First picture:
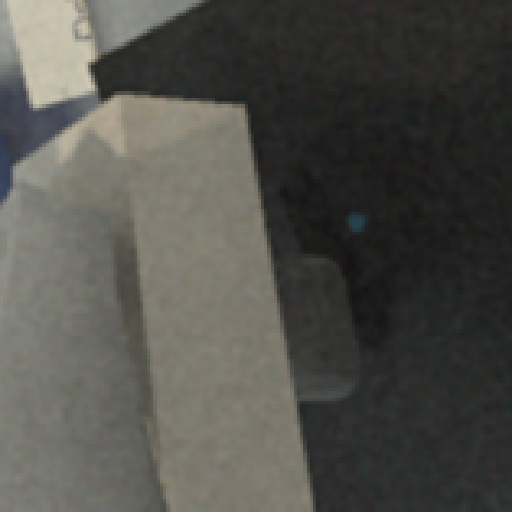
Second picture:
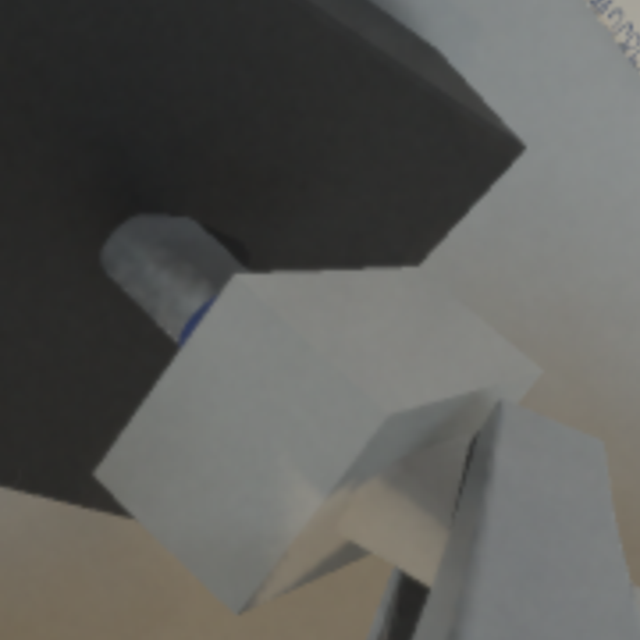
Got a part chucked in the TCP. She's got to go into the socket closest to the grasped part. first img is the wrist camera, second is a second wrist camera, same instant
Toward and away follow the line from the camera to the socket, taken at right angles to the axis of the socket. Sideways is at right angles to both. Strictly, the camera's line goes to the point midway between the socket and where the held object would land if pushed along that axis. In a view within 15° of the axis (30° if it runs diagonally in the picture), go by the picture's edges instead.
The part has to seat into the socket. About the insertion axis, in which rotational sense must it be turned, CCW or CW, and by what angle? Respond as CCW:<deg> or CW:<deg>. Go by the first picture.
CW:4.0
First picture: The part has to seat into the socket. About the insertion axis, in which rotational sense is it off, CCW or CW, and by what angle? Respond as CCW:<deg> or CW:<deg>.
CCW:4.0
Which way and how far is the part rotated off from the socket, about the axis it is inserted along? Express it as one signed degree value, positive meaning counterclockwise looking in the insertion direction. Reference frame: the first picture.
+4.0°
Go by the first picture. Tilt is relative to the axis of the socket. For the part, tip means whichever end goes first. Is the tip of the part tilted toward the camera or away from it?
toward
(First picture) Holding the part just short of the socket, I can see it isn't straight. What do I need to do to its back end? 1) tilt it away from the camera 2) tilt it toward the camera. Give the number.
2
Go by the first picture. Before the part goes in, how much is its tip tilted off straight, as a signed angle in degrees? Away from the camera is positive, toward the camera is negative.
-2.5°
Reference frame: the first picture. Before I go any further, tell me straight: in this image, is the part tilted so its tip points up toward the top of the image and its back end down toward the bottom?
No
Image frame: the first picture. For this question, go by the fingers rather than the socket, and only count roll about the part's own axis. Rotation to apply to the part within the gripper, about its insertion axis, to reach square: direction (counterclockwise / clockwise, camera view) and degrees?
counterclockwise, 23.4°
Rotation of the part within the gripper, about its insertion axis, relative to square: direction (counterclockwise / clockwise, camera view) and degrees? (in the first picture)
clockwise, 23.4°
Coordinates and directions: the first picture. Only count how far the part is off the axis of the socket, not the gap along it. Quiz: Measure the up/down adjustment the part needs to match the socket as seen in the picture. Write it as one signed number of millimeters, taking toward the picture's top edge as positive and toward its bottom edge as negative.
+9 mm
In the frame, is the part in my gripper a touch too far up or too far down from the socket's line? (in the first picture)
down
